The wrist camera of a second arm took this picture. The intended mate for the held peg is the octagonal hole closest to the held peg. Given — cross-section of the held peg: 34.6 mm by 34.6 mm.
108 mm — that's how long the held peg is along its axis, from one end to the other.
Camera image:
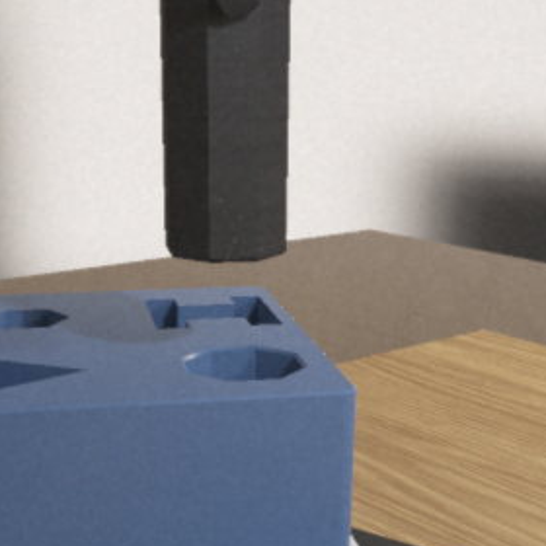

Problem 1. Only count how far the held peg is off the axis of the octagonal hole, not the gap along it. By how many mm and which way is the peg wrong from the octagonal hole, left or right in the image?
5.6 mm left
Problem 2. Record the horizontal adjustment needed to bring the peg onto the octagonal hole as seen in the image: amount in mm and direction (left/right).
5.6 mm right
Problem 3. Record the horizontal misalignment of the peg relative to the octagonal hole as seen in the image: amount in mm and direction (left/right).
5.6 mm left
